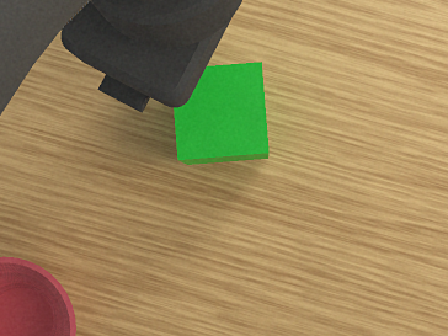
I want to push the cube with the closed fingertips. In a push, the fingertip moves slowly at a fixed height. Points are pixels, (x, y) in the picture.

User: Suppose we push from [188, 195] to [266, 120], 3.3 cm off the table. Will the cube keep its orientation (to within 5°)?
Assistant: No.
